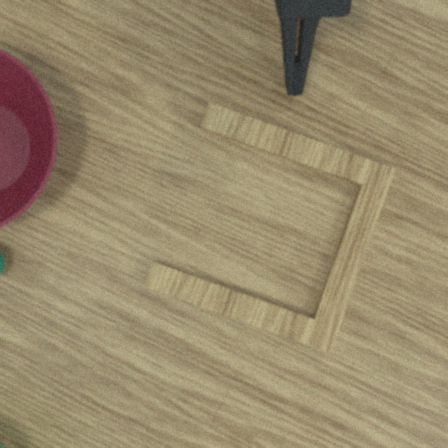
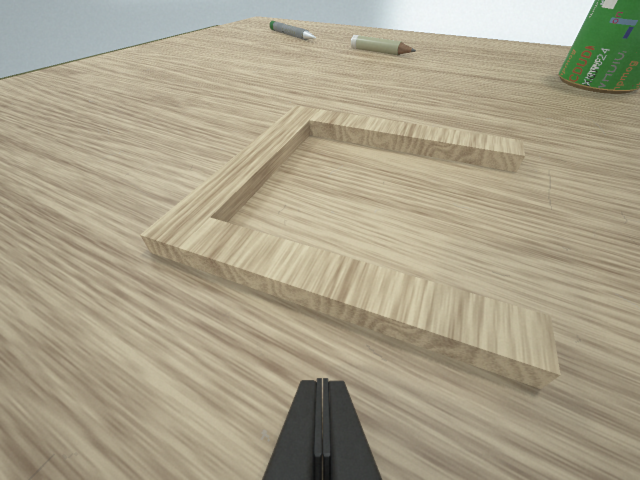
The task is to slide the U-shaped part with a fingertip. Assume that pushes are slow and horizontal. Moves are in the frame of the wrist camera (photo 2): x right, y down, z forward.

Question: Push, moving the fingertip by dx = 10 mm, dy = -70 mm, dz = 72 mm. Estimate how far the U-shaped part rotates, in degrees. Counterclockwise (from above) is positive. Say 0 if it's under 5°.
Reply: 0

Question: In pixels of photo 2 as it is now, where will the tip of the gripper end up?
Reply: (339, 203)

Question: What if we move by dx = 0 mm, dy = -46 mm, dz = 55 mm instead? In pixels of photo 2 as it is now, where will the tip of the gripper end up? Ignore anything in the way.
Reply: (321, 248)

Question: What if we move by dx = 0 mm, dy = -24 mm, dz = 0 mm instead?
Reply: (322, 327)

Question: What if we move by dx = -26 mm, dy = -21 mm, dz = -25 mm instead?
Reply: (206, 370)
